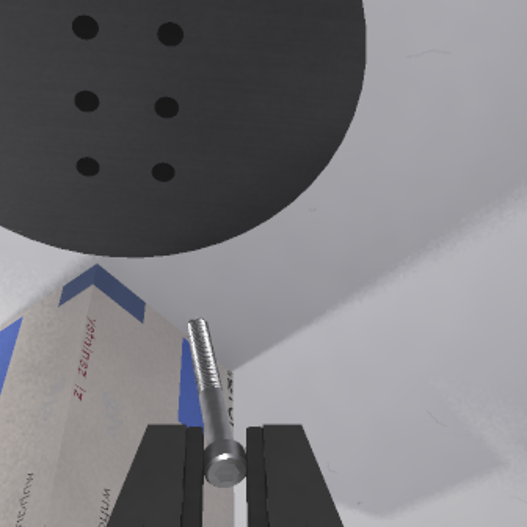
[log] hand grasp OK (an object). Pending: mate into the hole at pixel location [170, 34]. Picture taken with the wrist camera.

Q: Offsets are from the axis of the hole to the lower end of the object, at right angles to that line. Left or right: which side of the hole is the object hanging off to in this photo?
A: right

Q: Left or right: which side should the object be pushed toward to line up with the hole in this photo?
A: left

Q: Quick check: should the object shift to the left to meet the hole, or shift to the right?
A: It should shift to the left.

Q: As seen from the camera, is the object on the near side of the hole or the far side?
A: far

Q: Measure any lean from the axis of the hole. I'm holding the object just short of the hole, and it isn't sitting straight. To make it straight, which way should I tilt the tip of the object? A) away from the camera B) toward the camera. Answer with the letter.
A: B

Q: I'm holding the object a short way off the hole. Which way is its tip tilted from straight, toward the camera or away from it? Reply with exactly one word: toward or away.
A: away

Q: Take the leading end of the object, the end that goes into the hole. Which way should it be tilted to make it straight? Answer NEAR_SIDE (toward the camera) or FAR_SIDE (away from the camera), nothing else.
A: NEAR_SIDE

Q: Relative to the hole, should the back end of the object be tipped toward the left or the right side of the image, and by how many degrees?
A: Toward the left side, 7.5 degrees

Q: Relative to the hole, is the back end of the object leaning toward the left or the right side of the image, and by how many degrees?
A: Toward the right side, 7.5 degrees

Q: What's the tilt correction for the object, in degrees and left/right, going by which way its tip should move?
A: 7.5° right
